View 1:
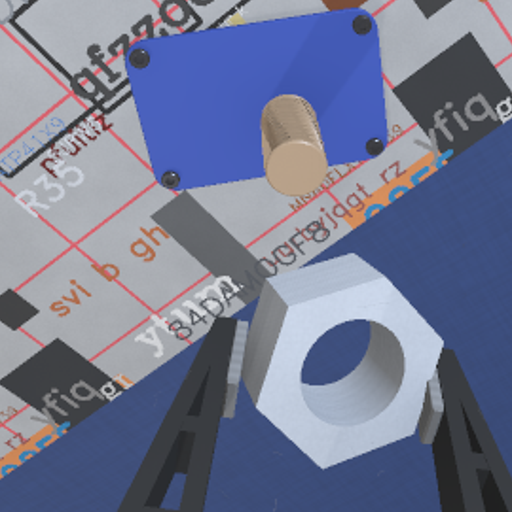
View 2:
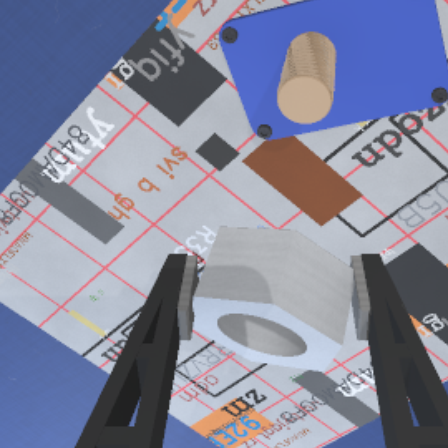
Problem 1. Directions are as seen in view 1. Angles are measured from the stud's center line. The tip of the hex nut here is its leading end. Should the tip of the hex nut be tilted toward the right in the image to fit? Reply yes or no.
yes

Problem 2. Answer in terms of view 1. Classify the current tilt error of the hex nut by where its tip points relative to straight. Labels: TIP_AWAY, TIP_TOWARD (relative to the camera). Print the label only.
TIP_AWAY

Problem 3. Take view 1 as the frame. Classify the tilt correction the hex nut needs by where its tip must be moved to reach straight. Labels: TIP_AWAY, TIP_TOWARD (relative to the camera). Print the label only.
TIP_TOWARD

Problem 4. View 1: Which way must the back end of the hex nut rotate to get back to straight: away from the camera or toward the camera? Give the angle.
Away from the camera, 16°

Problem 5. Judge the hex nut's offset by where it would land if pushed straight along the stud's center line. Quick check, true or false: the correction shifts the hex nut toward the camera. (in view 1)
False

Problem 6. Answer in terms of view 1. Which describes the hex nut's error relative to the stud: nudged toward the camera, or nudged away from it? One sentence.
It's nudged toward the camera.

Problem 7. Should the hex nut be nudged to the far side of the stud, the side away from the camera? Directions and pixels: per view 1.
Yes
